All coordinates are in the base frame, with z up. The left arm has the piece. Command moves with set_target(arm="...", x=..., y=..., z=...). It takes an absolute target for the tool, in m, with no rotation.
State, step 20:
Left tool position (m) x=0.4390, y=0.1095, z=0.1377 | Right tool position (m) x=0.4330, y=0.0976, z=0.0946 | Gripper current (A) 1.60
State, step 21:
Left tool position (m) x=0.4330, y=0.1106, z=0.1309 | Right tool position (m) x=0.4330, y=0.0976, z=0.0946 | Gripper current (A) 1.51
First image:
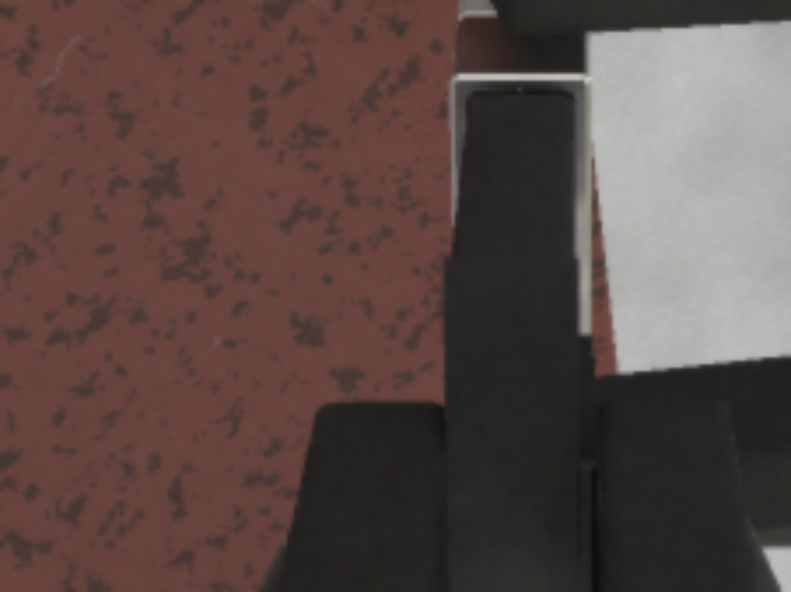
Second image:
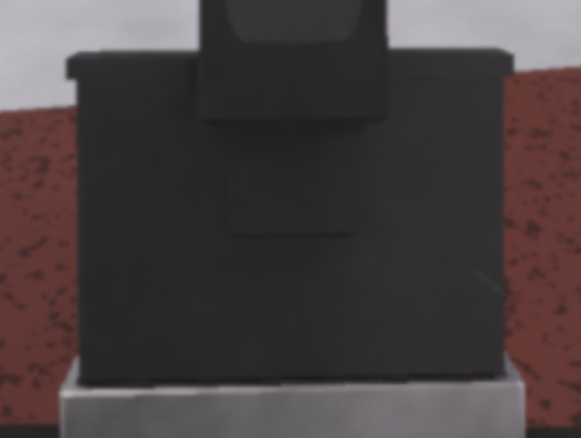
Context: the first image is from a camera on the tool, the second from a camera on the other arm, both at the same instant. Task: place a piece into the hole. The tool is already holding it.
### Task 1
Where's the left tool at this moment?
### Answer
x=0.4330, y=0.1106, z=0.1309

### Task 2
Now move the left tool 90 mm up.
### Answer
set_target(arm="left", x=0.4330, y=0.1106, z=0.2209)

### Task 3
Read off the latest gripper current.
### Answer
1.51 A
